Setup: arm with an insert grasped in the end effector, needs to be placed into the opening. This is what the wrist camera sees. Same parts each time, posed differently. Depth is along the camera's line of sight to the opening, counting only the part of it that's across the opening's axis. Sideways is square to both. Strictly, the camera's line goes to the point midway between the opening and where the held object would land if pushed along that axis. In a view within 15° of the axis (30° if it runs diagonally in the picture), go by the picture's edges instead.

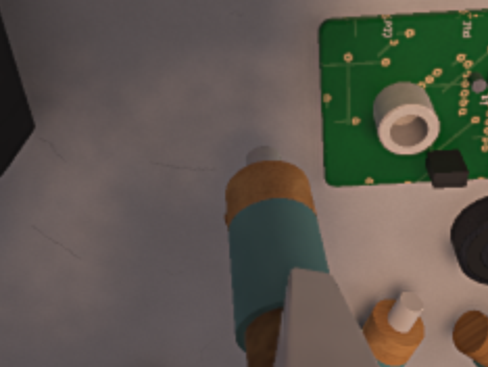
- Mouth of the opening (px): (409, 131)
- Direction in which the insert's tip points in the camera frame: [-0.15, -0.62, 0.77]

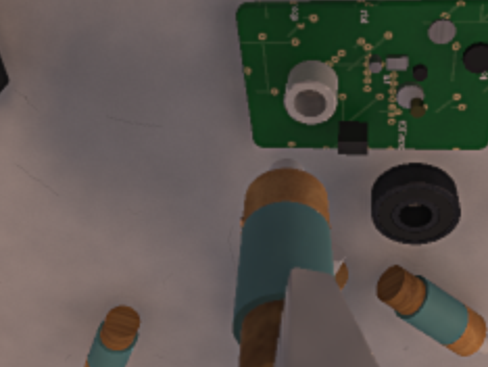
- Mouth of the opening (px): (309, 103)
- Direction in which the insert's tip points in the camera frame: [-0.02, -0.53, 0.85]

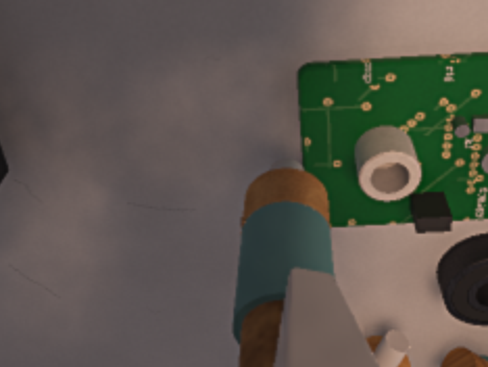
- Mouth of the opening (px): (390, 178)
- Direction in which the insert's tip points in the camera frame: [-0.02, -0.53, 0.85]

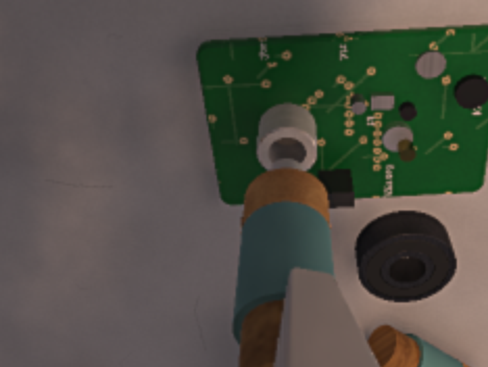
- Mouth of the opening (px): (287, 153)
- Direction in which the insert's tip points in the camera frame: [-0.02, -0.53, 0.85]

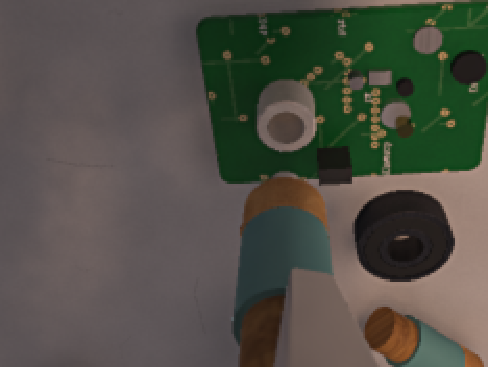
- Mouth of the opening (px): (286, 128)
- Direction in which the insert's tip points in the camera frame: [-0.03, -0.45, 0.89]

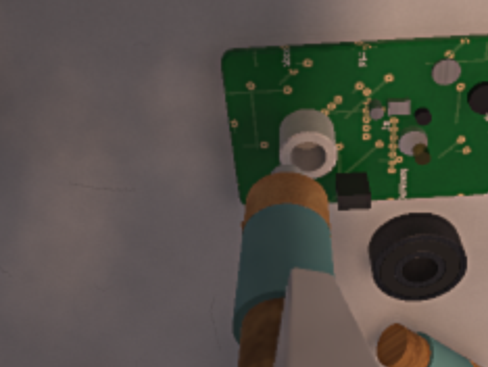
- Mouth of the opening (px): (308, 157)
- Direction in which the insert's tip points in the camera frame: [-0.01, -0.50, 0.87]

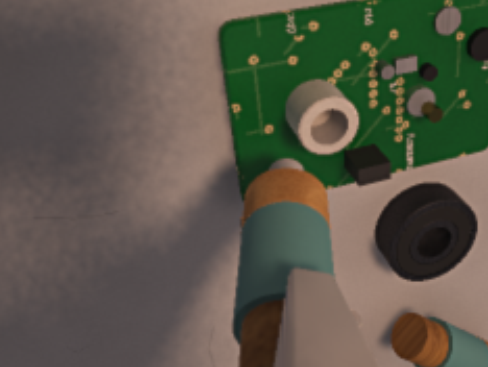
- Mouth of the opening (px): (329, 127)
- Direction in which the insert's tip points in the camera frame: [-0.02, -0.53, 0.85]

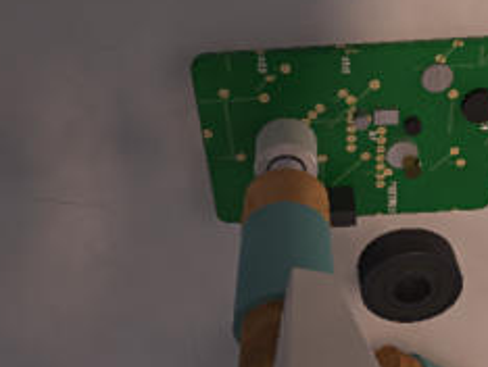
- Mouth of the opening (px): (286, 171)
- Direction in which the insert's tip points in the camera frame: [-0.02, -0.53, 0.85]
